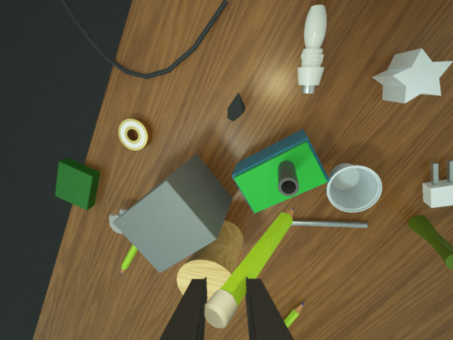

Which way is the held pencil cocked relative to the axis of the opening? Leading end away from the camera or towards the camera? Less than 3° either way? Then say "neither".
Away
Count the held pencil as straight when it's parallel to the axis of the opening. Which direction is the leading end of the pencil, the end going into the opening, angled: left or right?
right
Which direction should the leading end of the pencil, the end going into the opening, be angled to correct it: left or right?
left
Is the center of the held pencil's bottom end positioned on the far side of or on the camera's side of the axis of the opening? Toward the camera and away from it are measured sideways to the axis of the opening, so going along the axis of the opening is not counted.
Far side
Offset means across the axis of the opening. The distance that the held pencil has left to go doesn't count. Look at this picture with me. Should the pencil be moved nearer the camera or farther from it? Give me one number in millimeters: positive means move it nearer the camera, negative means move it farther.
+5 mm
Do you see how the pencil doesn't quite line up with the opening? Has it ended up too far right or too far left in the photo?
It's ended up too far right.
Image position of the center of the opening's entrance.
(288, 187)
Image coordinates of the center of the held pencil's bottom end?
(293, 208)
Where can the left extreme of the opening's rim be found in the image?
(281, 188)
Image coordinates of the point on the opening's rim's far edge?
(289, 193)
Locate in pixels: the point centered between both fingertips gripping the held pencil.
(226, 287)
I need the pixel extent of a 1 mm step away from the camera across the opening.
1.4
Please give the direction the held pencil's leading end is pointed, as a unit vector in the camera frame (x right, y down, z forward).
[0.52, -0.28, 0.81]
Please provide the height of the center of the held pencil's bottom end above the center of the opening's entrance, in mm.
20
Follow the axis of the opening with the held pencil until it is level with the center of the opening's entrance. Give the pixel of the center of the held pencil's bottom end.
(291, 194)
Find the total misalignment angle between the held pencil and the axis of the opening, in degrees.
20.3
